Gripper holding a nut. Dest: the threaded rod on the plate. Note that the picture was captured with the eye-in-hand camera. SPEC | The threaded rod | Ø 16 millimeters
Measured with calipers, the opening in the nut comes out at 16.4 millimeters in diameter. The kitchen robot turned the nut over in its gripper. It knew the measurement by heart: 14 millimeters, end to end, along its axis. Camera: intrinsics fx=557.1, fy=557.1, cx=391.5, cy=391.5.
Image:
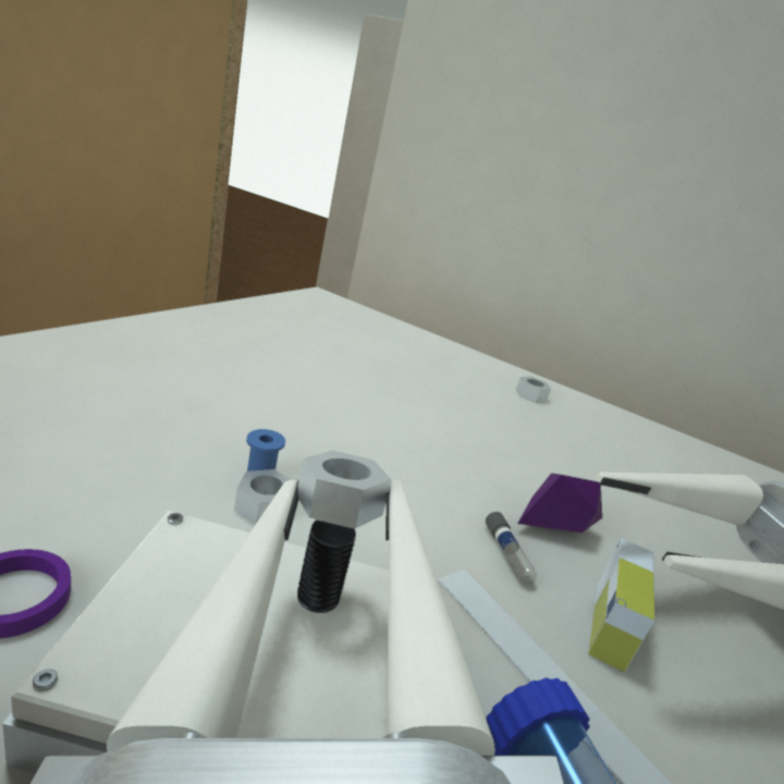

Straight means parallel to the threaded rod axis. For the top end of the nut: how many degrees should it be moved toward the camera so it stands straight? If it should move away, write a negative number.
+9.3°

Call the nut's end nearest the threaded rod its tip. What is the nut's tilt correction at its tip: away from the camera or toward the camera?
The tip needs 9.3° away from the camera.

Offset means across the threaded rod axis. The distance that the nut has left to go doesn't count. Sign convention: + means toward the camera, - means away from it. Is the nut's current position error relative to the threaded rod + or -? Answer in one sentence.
The error is -.

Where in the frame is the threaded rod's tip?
(333, 529)

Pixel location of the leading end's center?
(339, 506)

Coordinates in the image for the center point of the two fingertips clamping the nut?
(343, 484)

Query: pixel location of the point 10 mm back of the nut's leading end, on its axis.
(345, 478)

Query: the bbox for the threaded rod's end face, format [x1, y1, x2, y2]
[312, 515, 355, 544]

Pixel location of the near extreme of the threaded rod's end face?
(330, 543)

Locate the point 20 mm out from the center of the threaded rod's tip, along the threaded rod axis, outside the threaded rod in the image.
(345, 480)

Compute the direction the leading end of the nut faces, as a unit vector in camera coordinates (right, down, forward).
[-0.21, 0.95, 0.25]

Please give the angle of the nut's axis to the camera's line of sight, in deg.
63.1 degrees

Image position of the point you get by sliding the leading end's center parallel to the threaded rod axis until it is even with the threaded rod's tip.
(334, 527)
